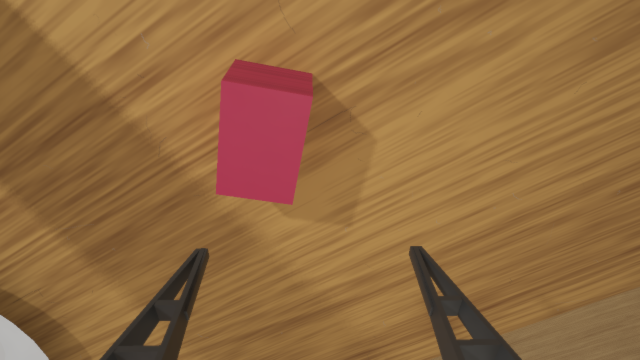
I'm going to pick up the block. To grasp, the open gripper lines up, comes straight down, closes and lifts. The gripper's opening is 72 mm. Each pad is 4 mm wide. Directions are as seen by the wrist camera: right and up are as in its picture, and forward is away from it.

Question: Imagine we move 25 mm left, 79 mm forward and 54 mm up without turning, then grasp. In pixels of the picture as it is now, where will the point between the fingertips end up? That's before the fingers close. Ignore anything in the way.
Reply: [270, 130]

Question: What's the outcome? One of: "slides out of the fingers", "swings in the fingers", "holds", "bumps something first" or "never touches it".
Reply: holds

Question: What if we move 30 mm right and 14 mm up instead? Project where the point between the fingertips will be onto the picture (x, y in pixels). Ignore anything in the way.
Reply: [393, 213]

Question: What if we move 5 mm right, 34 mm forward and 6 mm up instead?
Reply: [322, 223]

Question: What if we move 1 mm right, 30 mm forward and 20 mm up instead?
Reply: [313, 192]
